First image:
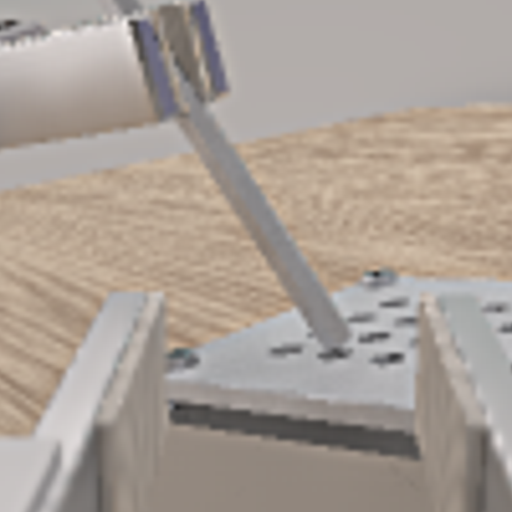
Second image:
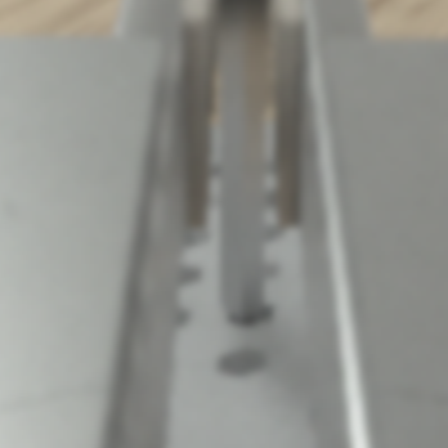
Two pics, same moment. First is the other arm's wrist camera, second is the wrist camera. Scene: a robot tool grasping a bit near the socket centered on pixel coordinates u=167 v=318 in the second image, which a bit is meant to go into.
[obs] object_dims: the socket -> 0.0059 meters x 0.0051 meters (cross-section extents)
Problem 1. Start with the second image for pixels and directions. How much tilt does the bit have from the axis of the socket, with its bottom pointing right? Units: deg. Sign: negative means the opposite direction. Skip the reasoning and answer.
-3.7
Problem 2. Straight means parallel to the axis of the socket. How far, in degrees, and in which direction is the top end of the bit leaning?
3.7° to the right
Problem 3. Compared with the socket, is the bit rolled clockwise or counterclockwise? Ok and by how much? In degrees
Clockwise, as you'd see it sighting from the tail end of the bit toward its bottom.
Hard to tell from this view: probably between 31.0° clockwise and 8.0° counterclockwise. A closer look or another angle would help.
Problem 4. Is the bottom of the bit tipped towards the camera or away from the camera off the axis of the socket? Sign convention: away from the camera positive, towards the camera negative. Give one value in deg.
26.6
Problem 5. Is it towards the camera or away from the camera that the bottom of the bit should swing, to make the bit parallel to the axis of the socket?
Towards
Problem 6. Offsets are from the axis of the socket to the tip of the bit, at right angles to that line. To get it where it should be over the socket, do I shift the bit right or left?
left
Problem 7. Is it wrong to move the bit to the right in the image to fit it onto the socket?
Yes
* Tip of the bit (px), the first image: (341, 345)
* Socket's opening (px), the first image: (373, 337)
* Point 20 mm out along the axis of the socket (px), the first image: (355, 208)
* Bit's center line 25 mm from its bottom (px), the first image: (249, 202)
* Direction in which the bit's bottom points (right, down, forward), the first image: [0.54, 0.84, 0.04]
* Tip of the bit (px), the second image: (242, 301)
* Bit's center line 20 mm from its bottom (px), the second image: (242, 180)
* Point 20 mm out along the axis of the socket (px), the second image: (144, 148)
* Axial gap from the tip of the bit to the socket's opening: 1 mm
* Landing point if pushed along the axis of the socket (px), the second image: (243, 310)
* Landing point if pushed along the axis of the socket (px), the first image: (342, 353)
